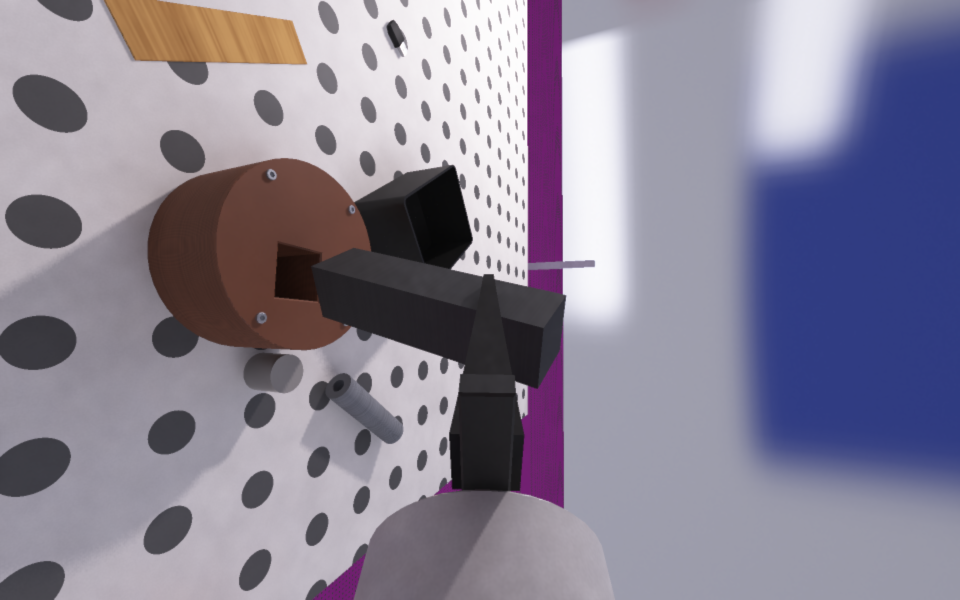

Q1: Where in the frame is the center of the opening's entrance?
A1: (299, 273)
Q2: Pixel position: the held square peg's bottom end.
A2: (338, 281)
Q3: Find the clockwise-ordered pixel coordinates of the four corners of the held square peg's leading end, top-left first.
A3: (311, 266), (353, 247), (361, 294), (322, 316)
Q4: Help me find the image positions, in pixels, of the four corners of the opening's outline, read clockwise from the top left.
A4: (278, 242), (321, 253), (318, 301), (275, 297)
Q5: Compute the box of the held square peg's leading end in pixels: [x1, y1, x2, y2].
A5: [311, 247, 361, 316]
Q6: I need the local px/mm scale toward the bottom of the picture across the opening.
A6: 1.6
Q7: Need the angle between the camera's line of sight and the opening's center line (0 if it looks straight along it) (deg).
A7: 41.9 degrees
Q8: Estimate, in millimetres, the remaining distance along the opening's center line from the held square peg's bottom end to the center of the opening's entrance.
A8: 31 mm
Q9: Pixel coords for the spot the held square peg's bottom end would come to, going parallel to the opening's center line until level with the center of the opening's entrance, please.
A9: (300, 283)
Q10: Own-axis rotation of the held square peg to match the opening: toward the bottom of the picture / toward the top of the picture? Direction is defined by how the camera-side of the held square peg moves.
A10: Up
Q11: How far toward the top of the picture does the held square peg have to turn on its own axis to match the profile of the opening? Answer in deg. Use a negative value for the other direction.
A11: 30.7
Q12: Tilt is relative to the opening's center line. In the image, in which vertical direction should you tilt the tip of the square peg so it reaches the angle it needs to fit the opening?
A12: Down
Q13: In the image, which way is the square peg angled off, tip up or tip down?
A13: Tip up
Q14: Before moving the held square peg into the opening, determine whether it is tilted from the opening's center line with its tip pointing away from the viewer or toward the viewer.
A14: Away
